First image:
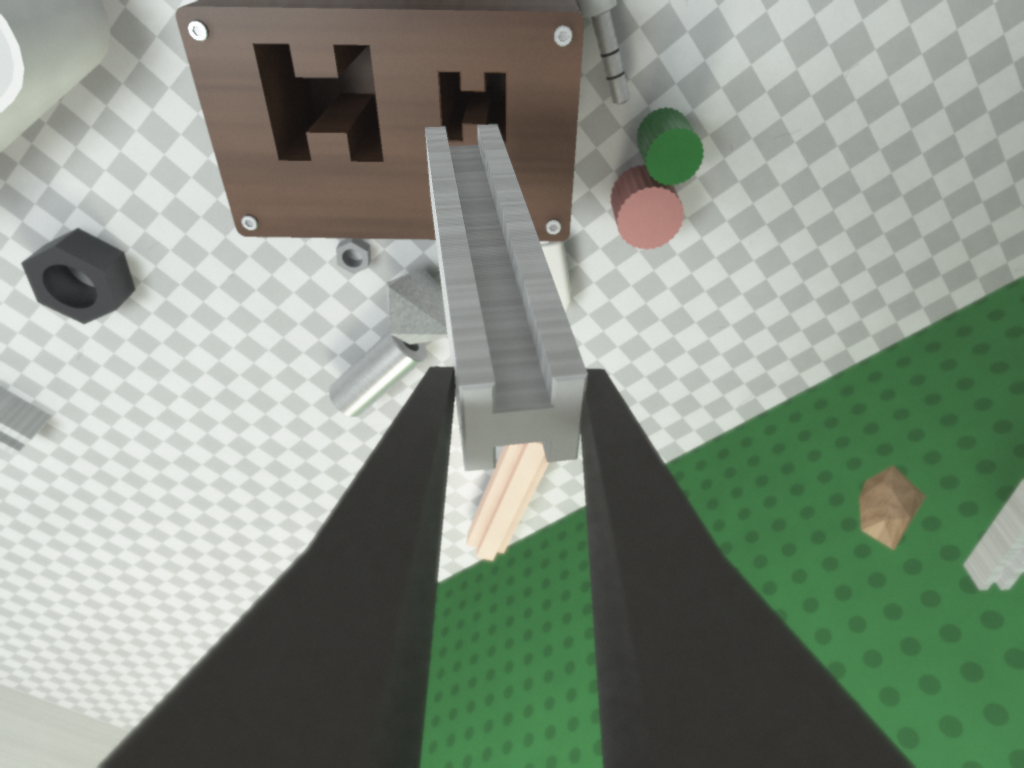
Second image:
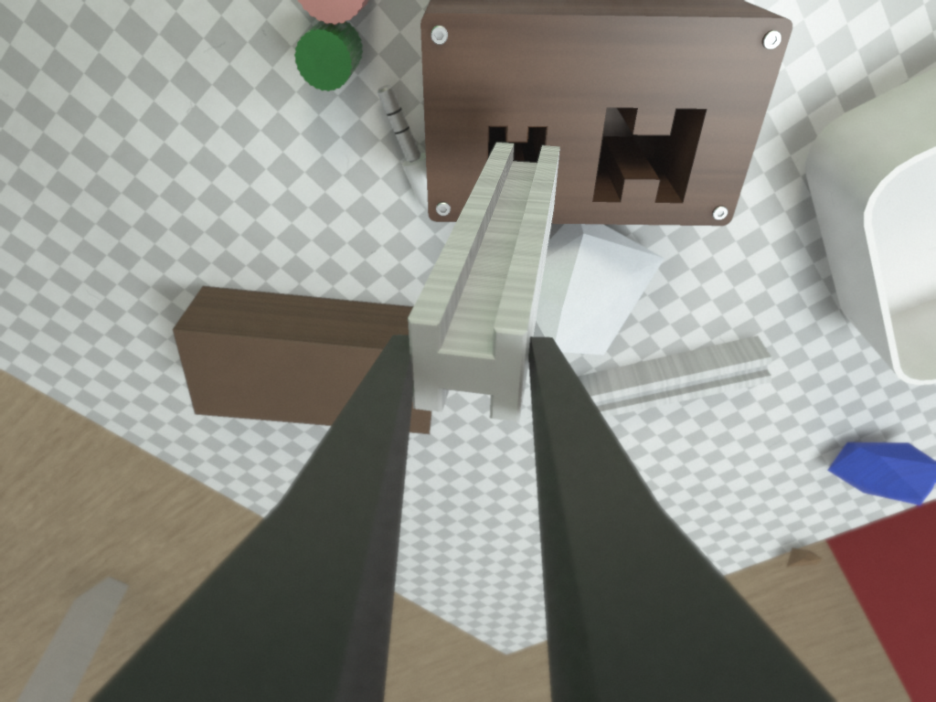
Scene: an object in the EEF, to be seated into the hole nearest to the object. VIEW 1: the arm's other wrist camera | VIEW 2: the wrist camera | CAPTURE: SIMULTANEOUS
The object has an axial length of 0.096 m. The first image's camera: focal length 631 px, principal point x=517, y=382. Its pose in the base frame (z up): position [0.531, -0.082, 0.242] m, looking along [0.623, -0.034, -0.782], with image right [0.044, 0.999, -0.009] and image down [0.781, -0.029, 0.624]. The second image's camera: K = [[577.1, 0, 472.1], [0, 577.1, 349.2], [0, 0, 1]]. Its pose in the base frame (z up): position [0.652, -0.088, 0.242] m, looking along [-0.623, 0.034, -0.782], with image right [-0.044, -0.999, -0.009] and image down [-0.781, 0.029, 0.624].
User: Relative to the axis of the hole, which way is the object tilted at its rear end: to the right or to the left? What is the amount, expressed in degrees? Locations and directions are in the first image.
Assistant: Right, 10 degrees
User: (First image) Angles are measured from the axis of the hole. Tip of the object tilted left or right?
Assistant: Left
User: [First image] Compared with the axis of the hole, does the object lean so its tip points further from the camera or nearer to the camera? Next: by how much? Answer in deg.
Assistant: Nearer, 1 degree
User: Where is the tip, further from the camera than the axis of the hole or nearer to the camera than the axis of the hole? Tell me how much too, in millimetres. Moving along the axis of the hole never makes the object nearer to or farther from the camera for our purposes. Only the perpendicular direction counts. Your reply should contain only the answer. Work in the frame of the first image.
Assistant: Further, 5.0 mm
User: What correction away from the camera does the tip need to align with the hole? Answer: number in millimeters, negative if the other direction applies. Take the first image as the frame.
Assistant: -5.0
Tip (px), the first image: x=462, y=160
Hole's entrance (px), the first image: x=473, y=108
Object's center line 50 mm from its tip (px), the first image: x=485, y=262
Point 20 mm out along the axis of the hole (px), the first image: x=468, y=129
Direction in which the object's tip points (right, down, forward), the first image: [-0.16, -0.66, 0.73]
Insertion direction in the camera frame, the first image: [0.01, -0.62, 0.78]
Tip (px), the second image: x=526, y=175
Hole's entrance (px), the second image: x=516, y=155
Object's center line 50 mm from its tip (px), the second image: x=503, y=248
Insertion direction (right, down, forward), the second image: [0.01, -0.62, 0.78]
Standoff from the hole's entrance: 29.1 mm
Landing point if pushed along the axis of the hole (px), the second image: x=520, y=141
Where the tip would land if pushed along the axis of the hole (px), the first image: x=470, y=125
